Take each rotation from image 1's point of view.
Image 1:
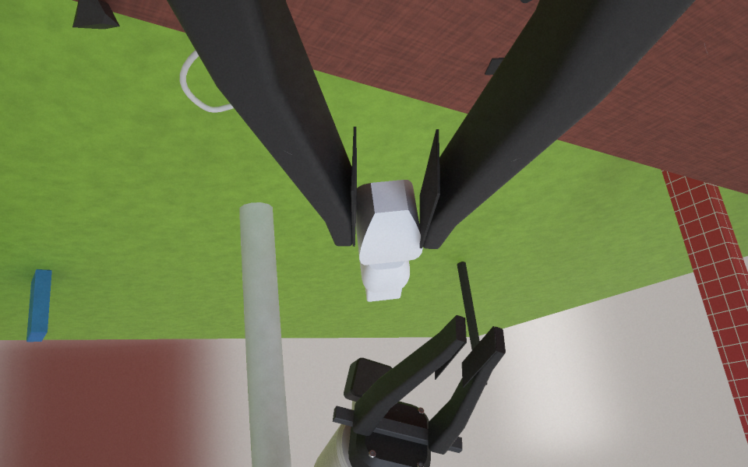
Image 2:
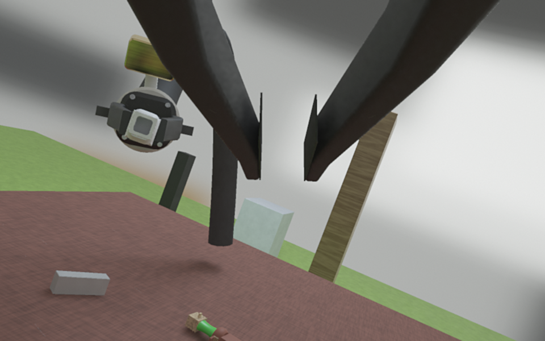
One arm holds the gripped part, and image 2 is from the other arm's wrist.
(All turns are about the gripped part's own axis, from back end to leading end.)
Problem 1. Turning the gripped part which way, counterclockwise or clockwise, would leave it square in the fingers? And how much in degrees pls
Clockwise, 8 deg
